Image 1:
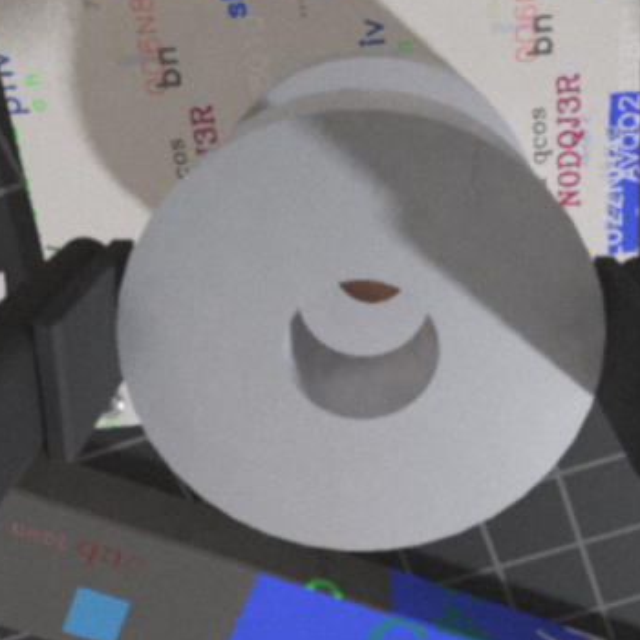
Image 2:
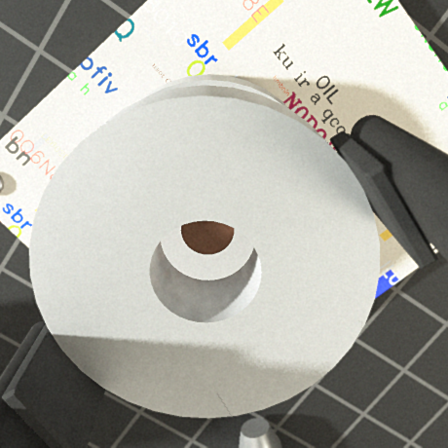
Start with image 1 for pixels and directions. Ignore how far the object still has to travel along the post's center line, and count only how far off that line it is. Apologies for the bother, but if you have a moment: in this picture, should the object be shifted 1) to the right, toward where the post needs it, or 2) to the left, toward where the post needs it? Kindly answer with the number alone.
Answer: 1
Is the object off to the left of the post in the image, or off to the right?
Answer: It's off to the left.
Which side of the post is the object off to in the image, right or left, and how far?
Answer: Left, 1 mm
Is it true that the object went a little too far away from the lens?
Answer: Yes
